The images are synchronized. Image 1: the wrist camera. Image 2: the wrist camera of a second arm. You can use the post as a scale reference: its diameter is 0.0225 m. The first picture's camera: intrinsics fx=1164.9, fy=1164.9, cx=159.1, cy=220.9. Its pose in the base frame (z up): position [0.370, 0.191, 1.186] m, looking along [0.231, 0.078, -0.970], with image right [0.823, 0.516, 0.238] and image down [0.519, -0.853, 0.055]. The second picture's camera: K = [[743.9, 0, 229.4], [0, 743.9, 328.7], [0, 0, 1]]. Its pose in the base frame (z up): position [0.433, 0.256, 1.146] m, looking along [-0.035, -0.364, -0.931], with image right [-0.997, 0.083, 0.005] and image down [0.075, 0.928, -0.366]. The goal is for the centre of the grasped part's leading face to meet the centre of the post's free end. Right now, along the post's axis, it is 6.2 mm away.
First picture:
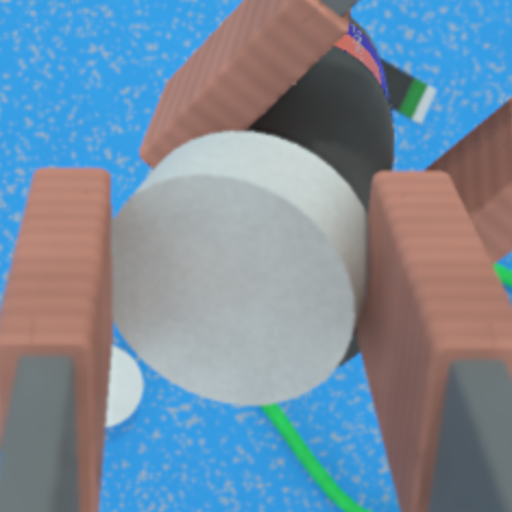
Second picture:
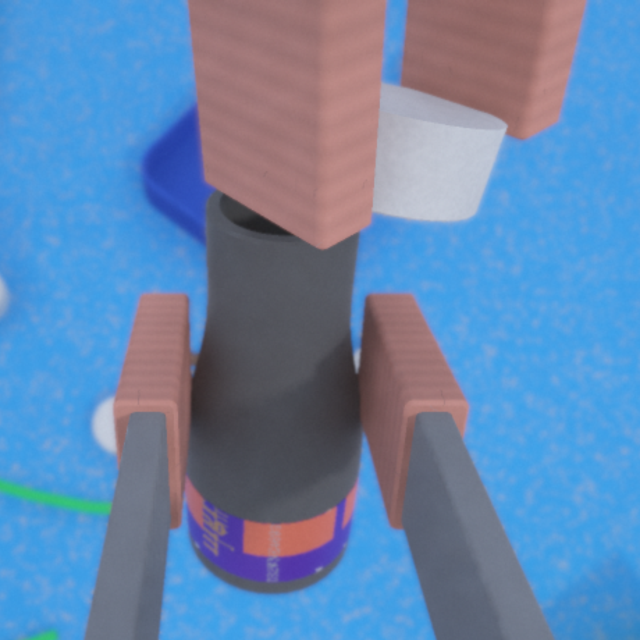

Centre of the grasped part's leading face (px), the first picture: (253, 244)
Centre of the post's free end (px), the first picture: (287, 305)
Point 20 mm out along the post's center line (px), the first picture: (286, 407)
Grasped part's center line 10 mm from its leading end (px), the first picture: (225, 289)
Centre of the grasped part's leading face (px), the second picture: (370, 183)
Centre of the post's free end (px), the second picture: (283, 203)
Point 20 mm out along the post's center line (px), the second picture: (290, 61)
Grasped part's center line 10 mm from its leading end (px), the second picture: (392, 106)
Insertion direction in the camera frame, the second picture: [0.00, 0.80, 0.60]
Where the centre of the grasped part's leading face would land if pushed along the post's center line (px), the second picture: (365, 225)
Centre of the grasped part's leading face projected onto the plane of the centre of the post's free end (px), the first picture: (254, 218)

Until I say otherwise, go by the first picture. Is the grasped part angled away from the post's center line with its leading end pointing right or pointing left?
Right

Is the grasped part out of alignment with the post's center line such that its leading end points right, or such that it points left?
Right

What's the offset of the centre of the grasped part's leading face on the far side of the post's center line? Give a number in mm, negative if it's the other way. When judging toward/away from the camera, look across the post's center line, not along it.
-11.7

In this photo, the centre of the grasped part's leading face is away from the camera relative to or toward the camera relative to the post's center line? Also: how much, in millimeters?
Toward, 11.7 mm
